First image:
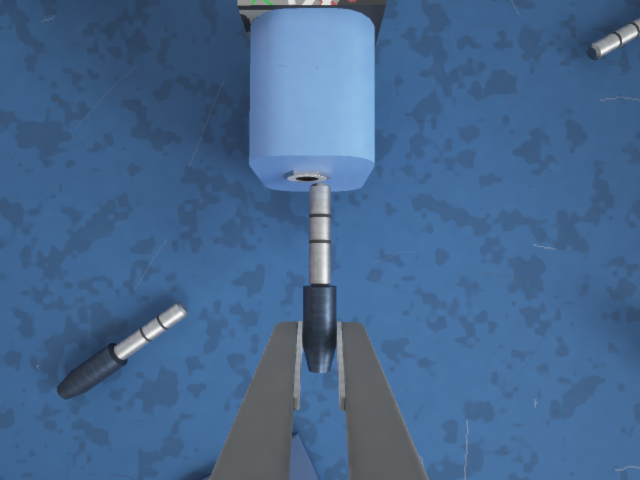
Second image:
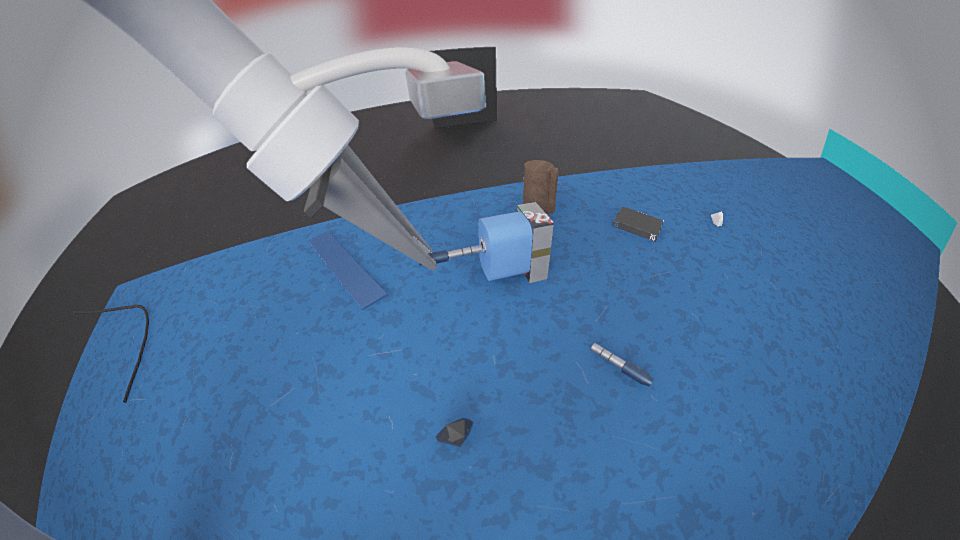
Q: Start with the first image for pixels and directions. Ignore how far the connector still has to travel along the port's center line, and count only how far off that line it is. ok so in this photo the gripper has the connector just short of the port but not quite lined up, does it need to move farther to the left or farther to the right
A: farther to the left
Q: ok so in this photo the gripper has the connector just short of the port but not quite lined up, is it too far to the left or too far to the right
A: too far to the right
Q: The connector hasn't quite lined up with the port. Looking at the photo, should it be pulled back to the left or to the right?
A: It should be pulled back to the left.
